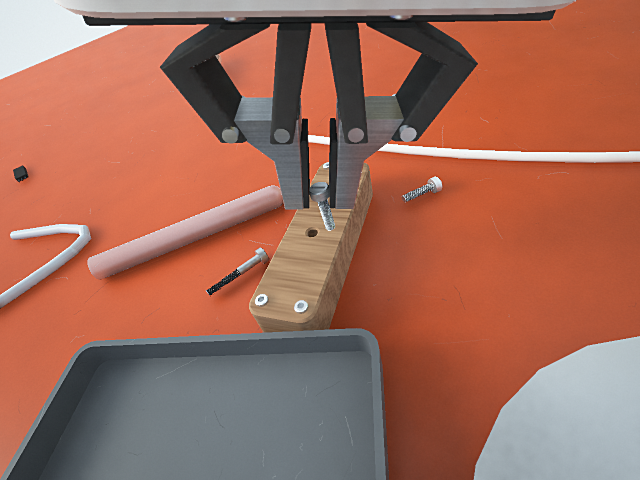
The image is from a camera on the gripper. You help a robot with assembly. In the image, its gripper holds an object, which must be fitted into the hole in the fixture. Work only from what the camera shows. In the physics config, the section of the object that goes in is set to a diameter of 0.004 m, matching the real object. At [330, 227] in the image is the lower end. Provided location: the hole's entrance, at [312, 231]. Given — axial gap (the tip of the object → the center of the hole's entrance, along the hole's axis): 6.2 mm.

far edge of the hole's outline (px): [311, 228]
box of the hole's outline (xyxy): [306, 228, 317, 235]
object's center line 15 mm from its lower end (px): [321, 197]
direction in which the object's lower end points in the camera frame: [0.25, 0.71, 0.66]
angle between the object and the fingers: 14 deg
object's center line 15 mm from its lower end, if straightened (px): [322, 198]
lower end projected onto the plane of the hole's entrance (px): [333, 238]
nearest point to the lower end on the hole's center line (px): [308, 221]
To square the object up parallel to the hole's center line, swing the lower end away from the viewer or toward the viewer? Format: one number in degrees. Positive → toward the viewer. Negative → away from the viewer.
-2
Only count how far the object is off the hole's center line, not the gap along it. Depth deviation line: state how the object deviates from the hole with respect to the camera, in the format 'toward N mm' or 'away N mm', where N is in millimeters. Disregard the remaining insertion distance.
toward 7 mm
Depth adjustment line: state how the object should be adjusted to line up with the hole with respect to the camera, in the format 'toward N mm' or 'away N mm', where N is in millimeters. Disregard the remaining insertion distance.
away 7 mm
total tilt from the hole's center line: 3 deg
